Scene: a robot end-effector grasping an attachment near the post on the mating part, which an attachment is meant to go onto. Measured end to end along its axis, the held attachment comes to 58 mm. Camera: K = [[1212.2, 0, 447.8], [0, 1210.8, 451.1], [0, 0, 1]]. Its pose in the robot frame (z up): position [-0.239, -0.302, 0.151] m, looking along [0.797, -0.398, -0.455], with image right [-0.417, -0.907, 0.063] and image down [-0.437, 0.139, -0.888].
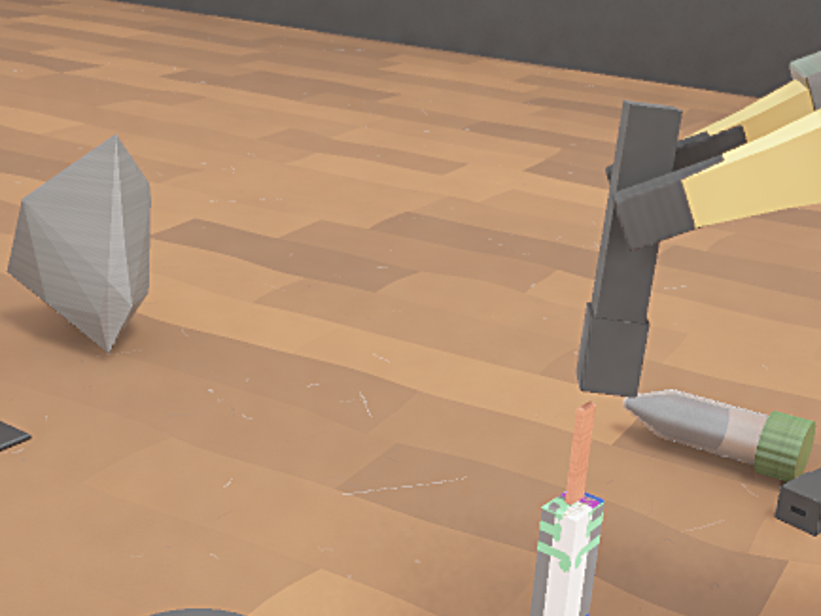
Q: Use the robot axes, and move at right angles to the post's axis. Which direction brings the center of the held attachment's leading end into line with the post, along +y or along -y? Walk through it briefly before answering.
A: Move right ≈ -3.5 mm, along [-0.56, -0.83, 0.00]
Move to the far side ≈ 0.2 mm, along [0.83, -0.56, 0.00]
y: -3.5 × -0.83 + 0.2 × -0.56 = 2.8 mm
Final answer: +y
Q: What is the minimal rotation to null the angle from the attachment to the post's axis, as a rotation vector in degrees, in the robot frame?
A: [-6, -6, 0]
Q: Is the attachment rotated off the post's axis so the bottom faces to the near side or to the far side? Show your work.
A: If it were straight, the attachment would be seen about 67° from end-on
It's seen about 75° from end-on
Its tail end leans 75 - 67 = 8° to the far side, so its bottom points to the near side
Final answer: near side
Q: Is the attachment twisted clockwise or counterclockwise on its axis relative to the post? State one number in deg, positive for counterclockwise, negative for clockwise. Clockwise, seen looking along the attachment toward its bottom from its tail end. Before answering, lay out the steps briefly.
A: Across its bottom, its midline runs from (577, 381) to (633, 388)
Matched to the post, that would run from (581, 377) to (630, 392)
So it's rolled about 34° counterclockwise
Final answer: 34
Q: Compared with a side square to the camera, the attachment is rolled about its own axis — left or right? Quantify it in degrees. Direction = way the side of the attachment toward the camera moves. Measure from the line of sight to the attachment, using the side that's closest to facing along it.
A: right, 7 deg
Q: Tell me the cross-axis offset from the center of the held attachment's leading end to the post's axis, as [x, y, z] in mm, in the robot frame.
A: [2.1, 2.8, 0.0]
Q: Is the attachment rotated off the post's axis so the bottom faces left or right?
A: left
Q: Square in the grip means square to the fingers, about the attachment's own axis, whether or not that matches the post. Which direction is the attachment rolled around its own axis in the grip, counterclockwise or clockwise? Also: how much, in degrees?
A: 0 deg
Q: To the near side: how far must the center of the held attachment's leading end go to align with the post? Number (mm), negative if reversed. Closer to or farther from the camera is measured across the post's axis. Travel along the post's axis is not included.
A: -0.2
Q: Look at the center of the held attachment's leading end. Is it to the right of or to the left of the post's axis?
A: right
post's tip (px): (586, 404)
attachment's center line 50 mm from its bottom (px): (645, 145)
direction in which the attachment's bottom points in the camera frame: [-0.12, 0.94, 0.33]
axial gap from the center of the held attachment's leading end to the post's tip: 5.2 mm
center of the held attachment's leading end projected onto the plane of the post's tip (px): (602, 407)
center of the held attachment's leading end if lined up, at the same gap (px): (589, 382)
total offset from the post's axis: 3.5 mm
